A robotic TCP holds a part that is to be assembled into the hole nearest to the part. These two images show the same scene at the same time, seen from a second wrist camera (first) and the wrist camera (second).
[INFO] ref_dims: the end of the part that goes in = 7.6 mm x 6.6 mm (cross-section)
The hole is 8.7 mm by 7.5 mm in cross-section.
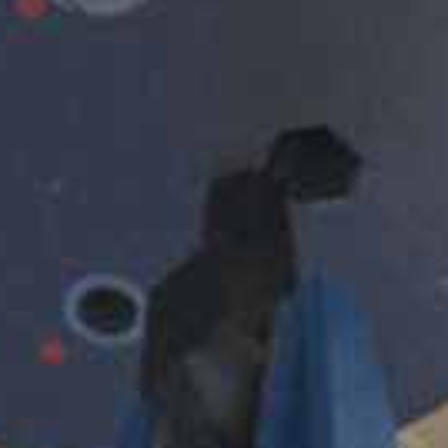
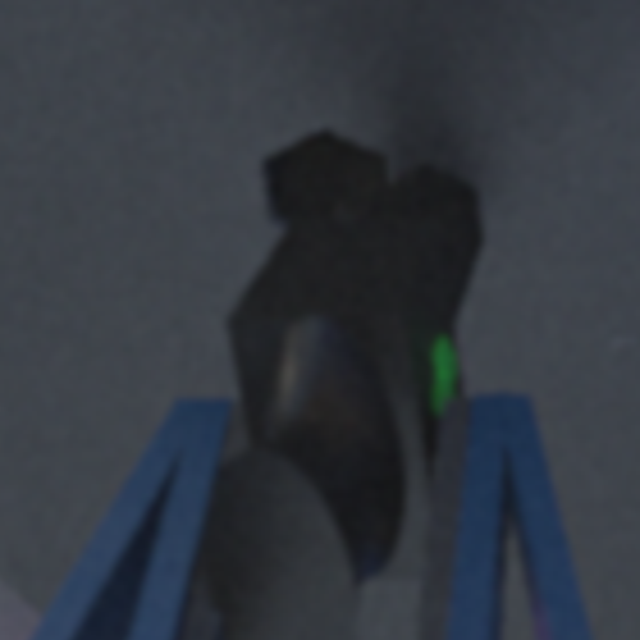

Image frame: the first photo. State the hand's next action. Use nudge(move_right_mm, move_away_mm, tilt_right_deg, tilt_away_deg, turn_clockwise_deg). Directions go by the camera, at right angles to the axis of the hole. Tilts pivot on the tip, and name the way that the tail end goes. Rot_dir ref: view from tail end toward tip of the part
nudge(5.2, -3.9, -9, 0, 4)
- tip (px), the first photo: (244, 200)
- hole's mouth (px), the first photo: (310, 167)
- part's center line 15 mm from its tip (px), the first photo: (255, 308)
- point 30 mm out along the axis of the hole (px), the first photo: (283, 396)
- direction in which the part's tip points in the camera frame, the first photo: [-0.17, -0.59, 0.79]
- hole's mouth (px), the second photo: (329, 190)
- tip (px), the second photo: (431, 213)
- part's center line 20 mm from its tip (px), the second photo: (365, 379)
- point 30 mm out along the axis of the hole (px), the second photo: (270, 505)
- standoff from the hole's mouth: 1 mm
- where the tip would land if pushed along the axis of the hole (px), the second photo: (432, 207)
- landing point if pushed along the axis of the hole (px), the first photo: (244, 196)
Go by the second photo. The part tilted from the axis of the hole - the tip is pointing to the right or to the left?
right
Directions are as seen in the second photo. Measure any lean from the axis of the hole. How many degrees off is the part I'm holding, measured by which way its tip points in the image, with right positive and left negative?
7°
